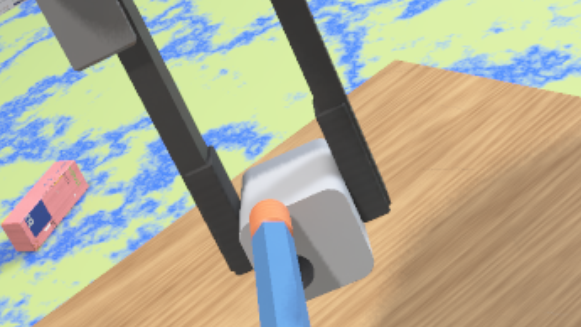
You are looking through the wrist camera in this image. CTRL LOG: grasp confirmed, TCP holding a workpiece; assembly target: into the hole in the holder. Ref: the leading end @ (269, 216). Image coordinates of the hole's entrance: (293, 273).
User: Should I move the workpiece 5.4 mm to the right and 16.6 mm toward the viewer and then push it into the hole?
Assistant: No. That move goes the wrong way. Tilt the workpiece's rear end 3 degrees to the left, pivoting on its leading end. Move the workpiece 5.4 mm to the right and 16.6 mm away from the viewer. Then push it straight in.
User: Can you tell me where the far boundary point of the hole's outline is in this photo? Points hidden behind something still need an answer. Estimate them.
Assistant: (294, 292)
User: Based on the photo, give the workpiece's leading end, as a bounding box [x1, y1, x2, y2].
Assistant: [253, 201, 285, 231]
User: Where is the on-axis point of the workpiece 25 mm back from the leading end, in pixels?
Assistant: (275, 258)
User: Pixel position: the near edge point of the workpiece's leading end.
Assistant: (268, 201)
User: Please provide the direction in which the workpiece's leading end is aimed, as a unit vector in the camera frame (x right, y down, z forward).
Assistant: [-0.01, -0.46, 0.89]
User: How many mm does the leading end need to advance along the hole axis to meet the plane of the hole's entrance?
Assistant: 0.9 mm
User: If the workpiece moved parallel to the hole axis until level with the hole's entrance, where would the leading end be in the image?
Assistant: (269, 215)
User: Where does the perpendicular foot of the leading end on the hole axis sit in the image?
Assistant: (293, 275)
